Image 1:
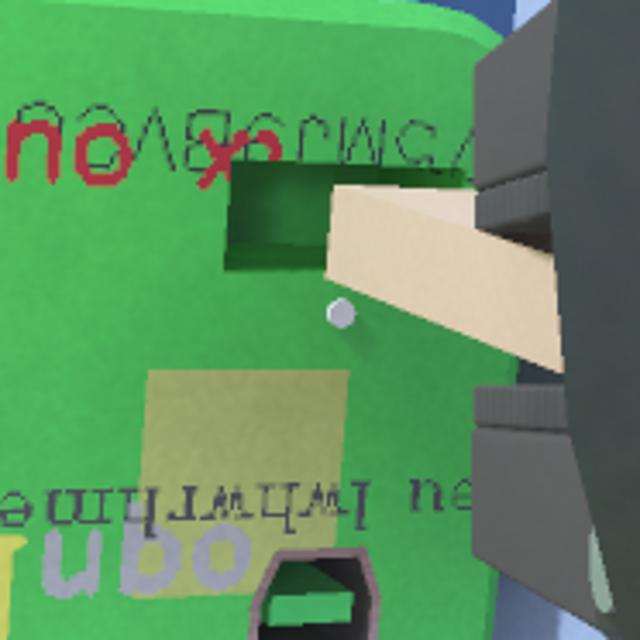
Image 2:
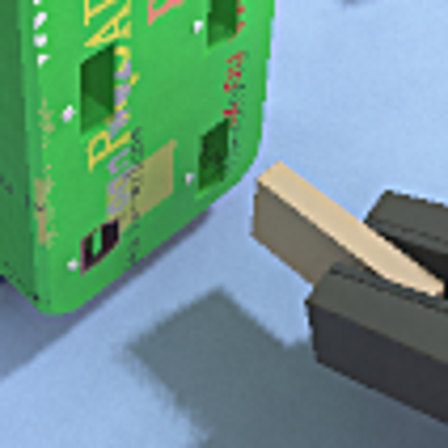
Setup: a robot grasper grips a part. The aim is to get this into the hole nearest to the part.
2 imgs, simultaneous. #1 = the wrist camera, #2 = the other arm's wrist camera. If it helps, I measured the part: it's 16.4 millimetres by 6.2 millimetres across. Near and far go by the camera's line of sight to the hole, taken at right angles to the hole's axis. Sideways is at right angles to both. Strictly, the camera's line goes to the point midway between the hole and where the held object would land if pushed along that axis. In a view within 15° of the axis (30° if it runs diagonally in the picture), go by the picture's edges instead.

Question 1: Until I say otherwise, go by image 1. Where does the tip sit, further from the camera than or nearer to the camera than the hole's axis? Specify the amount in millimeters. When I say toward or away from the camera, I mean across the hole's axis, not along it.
Further, 1.0 mm

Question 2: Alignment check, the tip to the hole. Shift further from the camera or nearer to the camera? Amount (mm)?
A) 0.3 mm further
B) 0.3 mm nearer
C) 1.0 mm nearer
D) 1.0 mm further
C
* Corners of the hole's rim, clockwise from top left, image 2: [200, 136], [230, 114], [225, 178], [196, 200]
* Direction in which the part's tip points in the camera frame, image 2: [-0.68, -0.47, 0.57]
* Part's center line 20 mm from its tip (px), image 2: [348, 264]
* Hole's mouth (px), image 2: [213, 158]
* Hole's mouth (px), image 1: [347, 219]
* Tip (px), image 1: [441, 234]
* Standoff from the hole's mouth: 12.3 mm

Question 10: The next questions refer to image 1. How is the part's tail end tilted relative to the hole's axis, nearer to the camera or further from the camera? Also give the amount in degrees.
0 deg

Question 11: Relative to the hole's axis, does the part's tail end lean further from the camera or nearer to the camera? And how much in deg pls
0 deg
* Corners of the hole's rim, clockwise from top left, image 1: [231, 158], [467, 168], [457, 276], [222, 272]
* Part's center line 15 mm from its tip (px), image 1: [548, 270]
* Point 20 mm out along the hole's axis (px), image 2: [293, 220]
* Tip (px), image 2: [264, 198]
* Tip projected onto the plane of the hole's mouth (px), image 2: [216, 160]
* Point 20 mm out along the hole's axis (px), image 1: [475, 264]
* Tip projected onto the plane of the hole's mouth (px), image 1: [365, 209]

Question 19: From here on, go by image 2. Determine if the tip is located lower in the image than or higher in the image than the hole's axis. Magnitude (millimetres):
0.0 mm
